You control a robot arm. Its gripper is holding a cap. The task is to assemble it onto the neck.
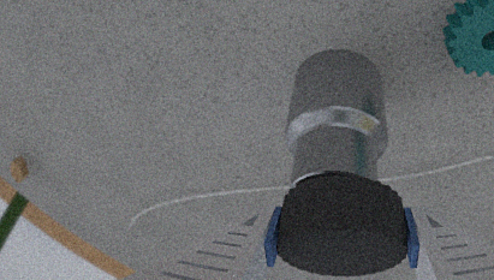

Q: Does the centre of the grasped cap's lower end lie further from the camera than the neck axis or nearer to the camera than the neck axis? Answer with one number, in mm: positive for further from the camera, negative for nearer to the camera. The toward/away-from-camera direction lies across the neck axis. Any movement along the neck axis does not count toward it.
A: -3.9

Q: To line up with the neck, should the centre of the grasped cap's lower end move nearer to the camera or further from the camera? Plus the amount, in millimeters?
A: 3.9 mm further

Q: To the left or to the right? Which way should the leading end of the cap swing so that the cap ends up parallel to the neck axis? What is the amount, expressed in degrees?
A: 0 deg
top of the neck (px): (334, 197)
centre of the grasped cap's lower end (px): (342, 208)
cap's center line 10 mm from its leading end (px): (342, 238)
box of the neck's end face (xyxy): [290, 173, 377, 217]
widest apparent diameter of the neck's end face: 87 px
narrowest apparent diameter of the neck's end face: 44 px
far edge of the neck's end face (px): (333, 217)
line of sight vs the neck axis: 58 deg
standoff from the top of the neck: 6.2 mm
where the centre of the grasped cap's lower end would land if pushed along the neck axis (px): (343, 190)
